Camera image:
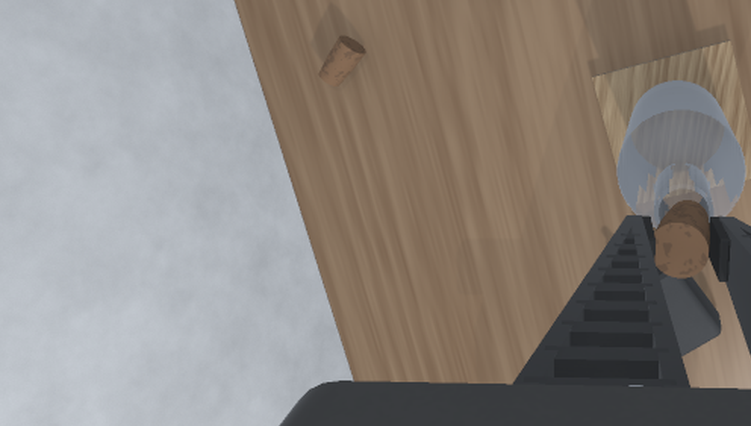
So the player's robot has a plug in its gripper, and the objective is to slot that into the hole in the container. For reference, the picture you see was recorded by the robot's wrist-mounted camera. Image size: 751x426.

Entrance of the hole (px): (683, 212)
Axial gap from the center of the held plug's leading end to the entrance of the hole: 3.7 mm
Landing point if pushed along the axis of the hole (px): (687, 214)
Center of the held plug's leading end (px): (688, 218)
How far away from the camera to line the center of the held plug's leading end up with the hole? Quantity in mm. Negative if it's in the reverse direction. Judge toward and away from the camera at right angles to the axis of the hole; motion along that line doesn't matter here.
-0.6
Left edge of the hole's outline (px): (658, 214)
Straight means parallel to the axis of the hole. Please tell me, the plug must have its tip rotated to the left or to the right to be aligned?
To the left.
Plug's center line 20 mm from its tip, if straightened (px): (691, 246)
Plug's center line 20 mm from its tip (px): (680, 245)
